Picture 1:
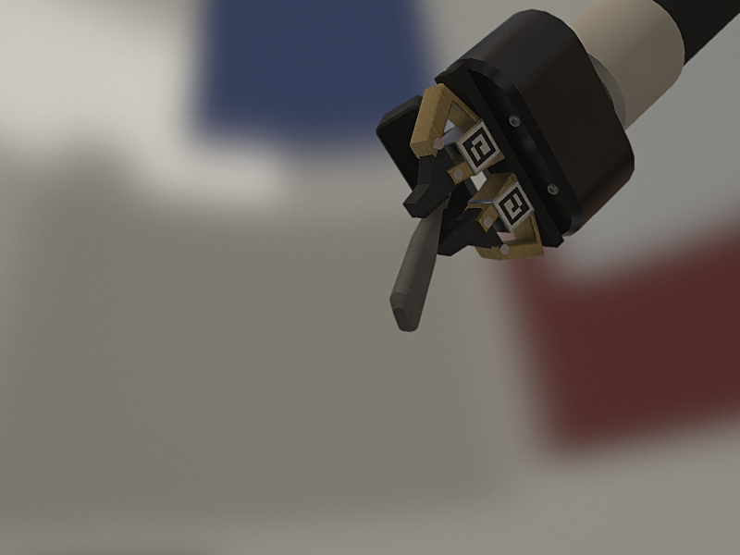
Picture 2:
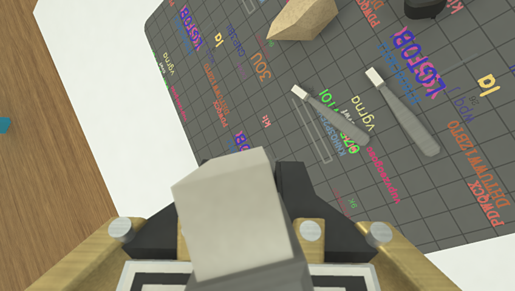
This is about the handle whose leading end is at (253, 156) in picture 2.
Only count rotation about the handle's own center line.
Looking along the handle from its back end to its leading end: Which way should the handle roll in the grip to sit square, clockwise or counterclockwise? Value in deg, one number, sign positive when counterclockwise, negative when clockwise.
-16
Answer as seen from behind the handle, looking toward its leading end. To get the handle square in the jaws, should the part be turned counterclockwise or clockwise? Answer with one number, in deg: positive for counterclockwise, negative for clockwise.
-16
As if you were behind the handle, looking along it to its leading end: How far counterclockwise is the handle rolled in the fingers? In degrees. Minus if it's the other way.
16
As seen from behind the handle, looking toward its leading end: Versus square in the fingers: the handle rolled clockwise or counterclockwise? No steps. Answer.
counterclockwise
